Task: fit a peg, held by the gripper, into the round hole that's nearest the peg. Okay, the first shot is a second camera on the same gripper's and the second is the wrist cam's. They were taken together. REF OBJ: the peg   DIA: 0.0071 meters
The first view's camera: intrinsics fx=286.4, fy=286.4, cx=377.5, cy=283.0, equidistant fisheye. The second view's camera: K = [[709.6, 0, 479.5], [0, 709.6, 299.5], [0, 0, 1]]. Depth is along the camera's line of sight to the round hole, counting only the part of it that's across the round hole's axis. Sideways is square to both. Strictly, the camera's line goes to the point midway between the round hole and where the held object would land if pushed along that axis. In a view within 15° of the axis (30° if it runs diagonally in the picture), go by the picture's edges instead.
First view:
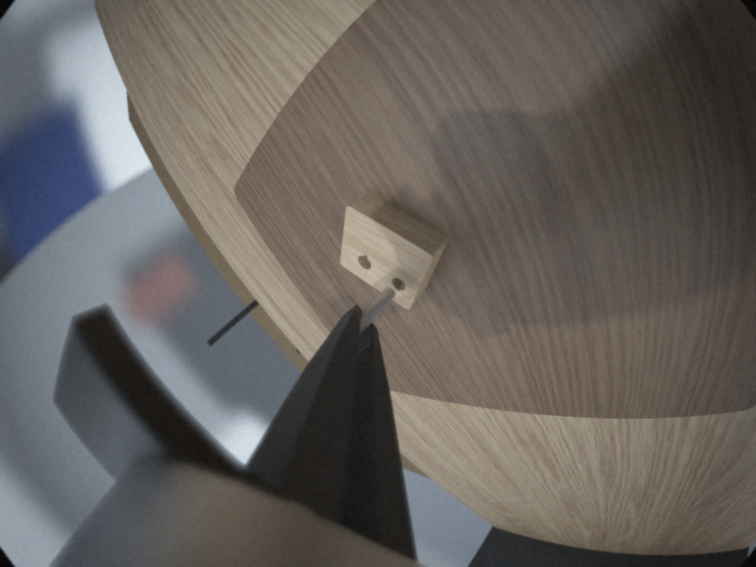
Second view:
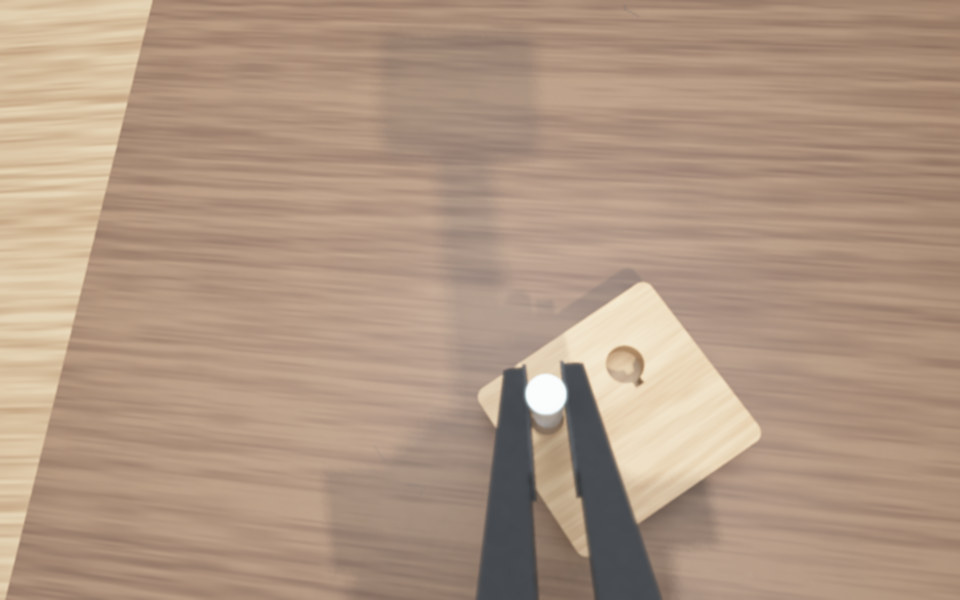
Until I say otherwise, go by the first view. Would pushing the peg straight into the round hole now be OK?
Yes. It's lined up and straight, so slide it straight in.
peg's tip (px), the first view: (390, 291)
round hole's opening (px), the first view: (397, 284)
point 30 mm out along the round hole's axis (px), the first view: (366, 319)
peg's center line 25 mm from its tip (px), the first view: (363, 321)
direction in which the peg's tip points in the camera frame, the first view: [0.57, -0.58, 0.58]
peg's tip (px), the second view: (547, 412)
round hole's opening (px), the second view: (546, 417)
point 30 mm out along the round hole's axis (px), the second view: (545, 405)
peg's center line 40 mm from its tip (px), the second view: (546, 394)
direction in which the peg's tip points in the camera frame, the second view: [0.10, 0.24, 0.97]
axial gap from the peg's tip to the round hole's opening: 7.0 mm
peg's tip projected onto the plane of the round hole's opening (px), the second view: (548, 415)
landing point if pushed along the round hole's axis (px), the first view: (397, 284)
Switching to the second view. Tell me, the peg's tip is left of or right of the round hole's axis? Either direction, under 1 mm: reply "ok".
ok
